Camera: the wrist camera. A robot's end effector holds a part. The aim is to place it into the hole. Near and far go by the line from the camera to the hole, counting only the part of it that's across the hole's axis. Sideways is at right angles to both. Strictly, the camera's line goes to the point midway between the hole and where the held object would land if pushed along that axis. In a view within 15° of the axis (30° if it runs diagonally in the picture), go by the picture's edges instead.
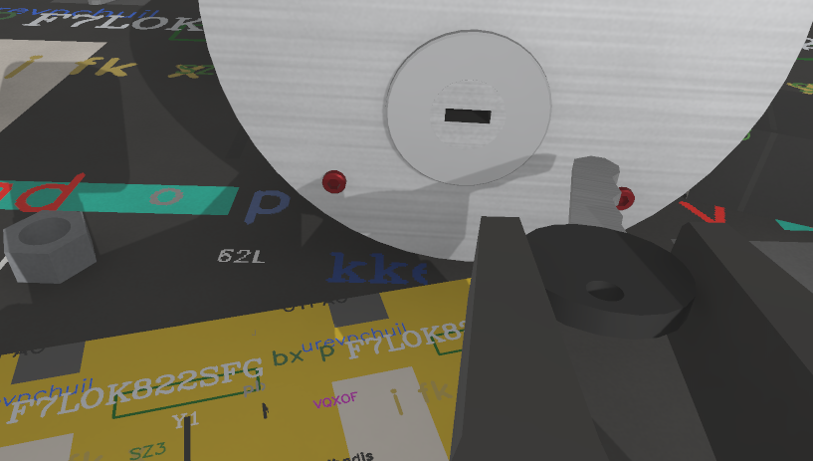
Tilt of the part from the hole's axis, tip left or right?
Right

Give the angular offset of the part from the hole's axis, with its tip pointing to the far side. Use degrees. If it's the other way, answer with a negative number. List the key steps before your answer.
If it were straight, the part would be seen about 32° from end-on
It's seen about 19° from end-on
Its tail end leans 32 - 19 = 13° to the near side, so its tip points to the far side
=> 13

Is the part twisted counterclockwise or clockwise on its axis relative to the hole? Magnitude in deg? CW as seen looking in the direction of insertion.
Clockwise, 1 degree

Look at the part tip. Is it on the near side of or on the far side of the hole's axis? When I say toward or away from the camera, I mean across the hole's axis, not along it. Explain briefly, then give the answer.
Tip at (596, 162), hole at (467, 116)
Gap along the axis ≈ 8.2 mm
Pushed straight in, it lands at (587, 140)
Its miss has a component of 57.3 px to the far side
Scale that way ≈ 4.89 px/mm
Offset = 57.3 / 4.89 = 11.7 mm
=> Far side

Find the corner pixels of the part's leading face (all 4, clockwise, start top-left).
(590, 155), (604, 157), (602, 169), (588, 166)

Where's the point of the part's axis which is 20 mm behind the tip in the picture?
(598, 208)

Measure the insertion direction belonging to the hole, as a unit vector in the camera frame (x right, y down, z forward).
[0.06, -0.59, 0.81]

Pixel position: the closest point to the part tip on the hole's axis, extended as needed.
(469, 136)
